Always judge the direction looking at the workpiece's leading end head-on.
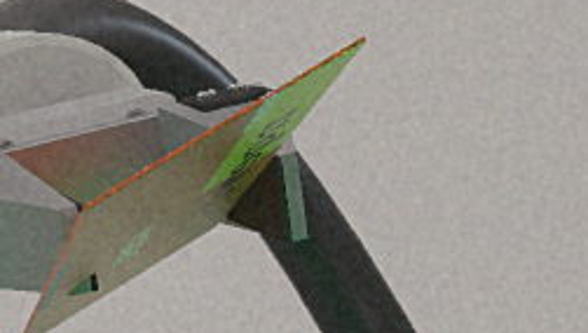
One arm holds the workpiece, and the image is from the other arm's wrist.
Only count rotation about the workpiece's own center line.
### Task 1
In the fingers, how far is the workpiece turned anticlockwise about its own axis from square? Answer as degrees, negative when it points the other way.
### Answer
17.7
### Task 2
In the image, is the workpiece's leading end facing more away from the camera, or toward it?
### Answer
toward
